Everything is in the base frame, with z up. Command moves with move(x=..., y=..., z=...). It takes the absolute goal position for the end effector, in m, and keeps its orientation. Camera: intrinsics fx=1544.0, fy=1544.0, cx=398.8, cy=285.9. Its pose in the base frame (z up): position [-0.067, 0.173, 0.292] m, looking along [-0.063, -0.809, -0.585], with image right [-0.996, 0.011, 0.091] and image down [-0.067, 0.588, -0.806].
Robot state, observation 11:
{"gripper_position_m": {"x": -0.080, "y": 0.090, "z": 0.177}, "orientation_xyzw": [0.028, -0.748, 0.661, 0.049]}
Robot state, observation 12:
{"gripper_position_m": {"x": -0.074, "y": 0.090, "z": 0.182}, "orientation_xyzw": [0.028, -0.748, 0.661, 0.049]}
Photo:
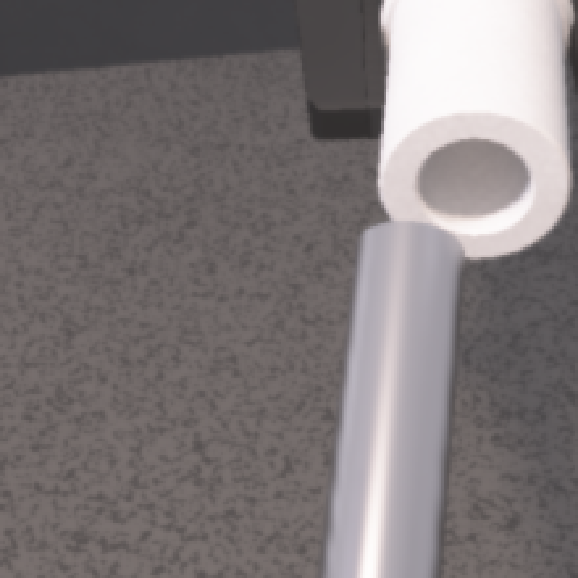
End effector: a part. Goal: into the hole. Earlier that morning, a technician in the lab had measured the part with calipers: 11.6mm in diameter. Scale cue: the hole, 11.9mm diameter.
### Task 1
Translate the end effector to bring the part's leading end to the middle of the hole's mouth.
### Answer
move(x=-0.080, y=0.086, z=0.188)

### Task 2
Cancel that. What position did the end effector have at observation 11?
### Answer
{"x": -0.080, "y": 0.090, "z": 0.177}
